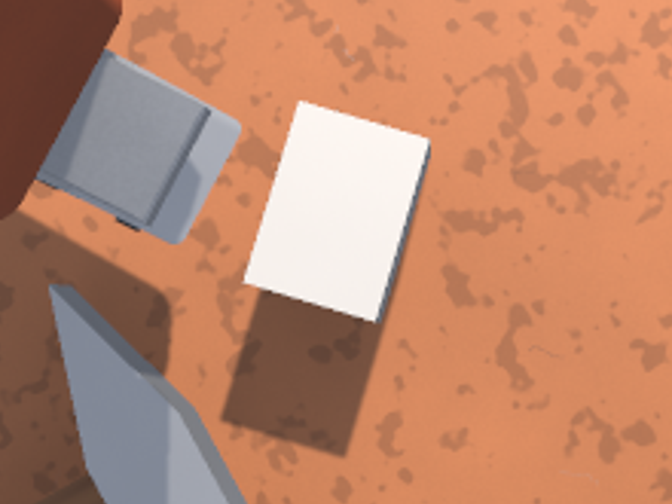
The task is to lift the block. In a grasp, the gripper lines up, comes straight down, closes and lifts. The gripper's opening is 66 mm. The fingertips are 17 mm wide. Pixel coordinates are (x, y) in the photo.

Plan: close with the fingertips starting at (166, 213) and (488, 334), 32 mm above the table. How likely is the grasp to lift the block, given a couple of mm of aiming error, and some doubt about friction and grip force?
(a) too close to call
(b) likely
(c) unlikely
a
